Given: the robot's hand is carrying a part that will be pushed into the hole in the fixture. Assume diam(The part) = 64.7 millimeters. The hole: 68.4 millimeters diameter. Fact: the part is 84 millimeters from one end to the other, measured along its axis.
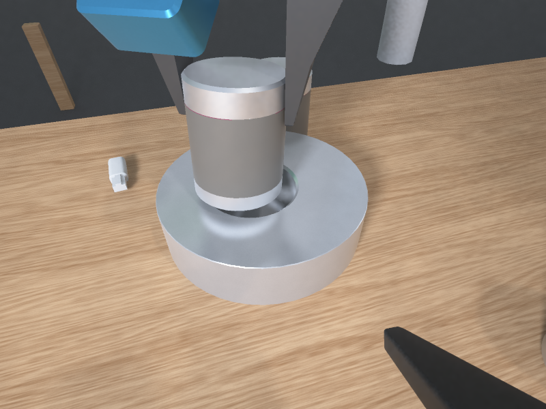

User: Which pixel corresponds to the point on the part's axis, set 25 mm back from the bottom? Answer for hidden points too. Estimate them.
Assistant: (238, 156)

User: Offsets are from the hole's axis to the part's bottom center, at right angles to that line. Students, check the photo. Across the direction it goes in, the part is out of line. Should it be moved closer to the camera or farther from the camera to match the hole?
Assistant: Farther

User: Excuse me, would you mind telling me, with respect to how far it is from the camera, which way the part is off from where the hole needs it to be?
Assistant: Too near the camera

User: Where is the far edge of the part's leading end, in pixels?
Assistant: (237, 164)

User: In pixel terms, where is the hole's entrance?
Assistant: (252, 184)

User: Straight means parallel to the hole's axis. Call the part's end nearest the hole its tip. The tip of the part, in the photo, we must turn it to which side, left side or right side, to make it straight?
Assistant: right

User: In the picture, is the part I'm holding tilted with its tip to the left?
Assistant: Yes

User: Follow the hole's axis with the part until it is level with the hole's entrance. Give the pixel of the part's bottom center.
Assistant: (239, 189)

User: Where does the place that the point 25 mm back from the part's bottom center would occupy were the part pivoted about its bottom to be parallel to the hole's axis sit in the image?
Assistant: (236, 158)

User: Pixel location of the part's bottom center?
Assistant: (238, 185)

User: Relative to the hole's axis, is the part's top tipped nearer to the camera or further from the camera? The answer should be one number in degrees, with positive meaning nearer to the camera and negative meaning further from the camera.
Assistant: -5

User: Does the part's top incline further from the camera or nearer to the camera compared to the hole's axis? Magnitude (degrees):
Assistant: 5° further

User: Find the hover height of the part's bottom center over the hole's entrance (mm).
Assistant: 4.1

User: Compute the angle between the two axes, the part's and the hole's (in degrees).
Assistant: 5
